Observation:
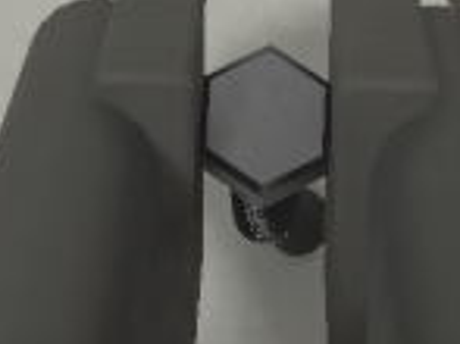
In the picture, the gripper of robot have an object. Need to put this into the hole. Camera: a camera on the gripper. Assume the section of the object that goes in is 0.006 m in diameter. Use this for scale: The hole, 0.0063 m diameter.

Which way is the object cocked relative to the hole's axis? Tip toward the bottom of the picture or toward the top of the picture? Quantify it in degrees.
Up, 1°
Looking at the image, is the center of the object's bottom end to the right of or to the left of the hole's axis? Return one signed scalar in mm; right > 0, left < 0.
-2
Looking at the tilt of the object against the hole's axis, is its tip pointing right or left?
Left
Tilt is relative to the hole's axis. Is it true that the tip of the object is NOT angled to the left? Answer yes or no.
no
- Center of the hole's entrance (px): x=295, y=219
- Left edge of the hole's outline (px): x=262, y=220
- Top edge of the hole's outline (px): x=294, y=184
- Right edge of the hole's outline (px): x=328, y=217
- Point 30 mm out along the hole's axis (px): x=210, y=146
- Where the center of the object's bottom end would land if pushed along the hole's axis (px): x=273, y=219
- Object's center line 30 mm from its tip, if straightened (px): x=170, y=135
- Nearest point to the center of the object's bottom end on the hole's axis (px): x=286, y=211
